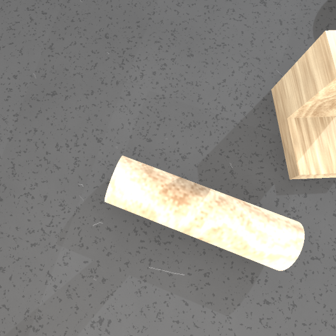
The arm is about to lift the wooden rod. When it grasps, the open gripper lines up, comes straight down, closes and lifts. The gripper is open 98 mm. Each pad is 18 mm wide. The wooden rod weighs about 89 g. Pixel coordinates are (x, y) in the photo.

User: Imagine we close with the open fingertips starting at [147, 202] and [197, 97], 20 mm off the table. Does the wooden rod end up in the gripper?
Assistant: No
